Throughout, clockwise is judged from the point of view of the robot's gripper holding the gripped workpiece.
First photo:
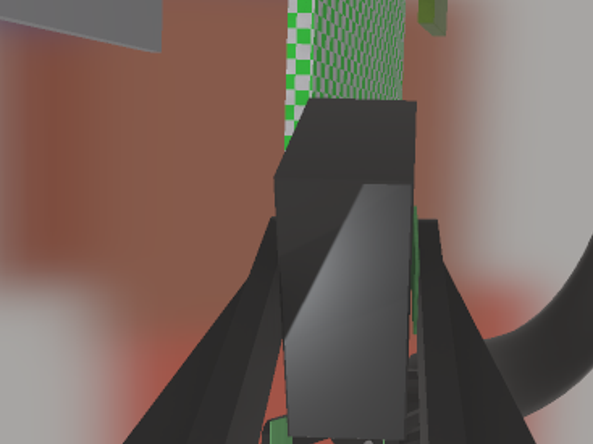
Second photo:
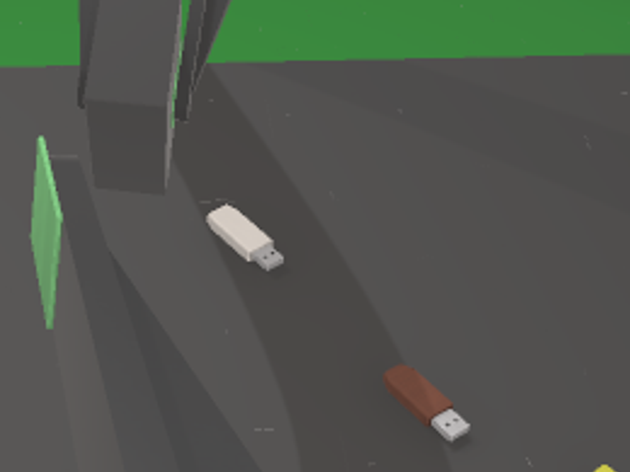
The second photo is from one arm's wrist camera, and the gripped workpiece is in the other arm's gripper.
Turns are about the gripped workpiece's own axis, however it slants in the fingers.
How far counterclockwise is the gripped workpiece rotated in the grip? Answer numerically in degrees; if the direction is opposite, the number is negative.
0
